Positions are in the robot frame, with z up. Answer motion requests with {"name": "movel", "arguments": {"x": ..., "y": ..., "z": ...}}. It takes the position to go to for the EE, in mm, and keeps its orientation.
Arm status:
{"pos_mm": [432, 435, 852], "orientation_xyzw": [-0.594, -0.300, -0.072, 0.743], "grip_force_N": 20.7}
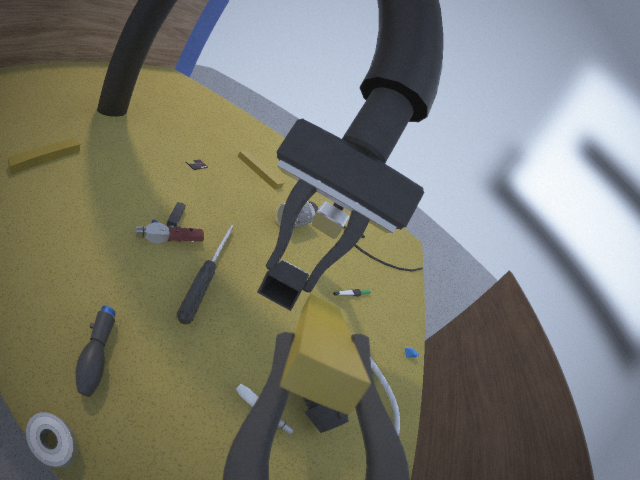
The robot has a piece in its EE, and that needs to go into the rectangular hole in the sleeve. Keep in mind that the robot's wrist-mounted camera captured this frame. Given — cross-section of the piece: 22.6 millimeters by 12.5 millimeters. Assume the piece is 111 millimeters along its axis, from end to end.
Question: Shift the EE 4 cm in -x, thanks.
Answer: {"name": "movel", "arguments": {"x": 392, "y": 435, "z": 852}}
